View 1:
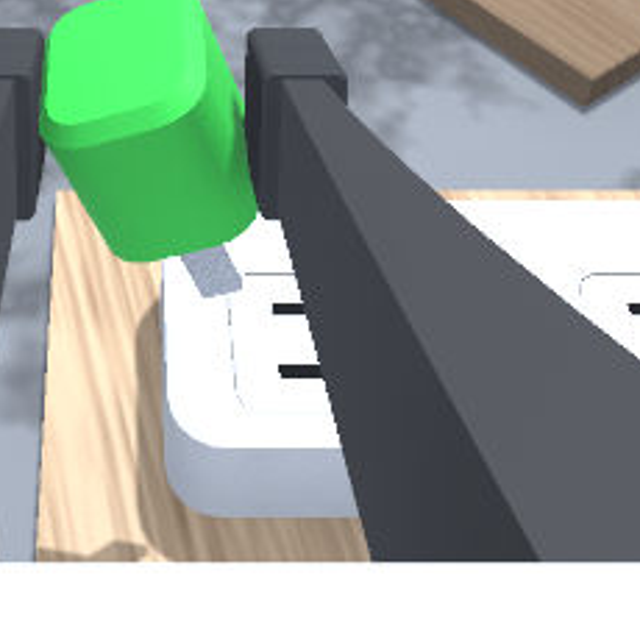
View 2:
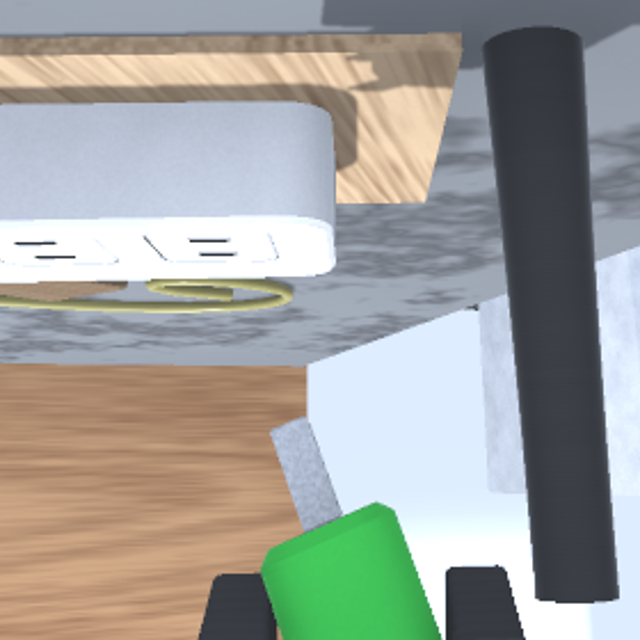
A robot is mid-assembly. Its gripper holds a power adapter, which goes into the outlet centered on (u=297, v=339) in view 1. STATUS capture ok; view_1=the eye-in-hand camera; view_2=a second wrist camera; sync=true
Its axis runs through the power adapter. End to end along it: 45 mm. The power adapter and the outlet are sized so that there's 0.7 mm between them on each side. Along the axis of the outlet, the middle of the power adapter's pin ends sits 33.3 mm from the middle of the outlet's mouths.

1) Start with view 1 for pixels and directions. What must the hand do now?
Tilt the power adapter's tail end 20° right and 5° to the far side, pivoting on its tip. Move the power adapter 14 mm right and 12 mm to the far side. Then slide it straight in.
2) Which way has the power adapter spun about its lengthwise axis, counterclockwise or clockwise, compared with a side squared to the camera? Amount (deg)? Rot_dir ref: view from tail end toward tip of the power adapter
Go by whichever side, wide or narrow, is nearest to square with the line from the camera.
18° clockwise
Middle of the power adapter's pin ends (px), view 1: (220, 257)
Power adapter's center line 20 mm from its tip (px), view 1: (177, 174)
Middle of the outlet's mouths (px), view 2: (214, 247)
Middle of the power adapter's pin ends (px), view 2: (290, 425)
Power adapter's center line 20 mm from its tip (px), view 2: (331, 543)
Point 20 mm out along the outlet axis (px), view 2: (210, 354)
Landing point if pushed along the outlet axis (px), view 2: (292, 235)
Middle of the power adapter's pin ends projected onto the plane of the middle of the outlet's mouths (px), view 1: (210, 385)
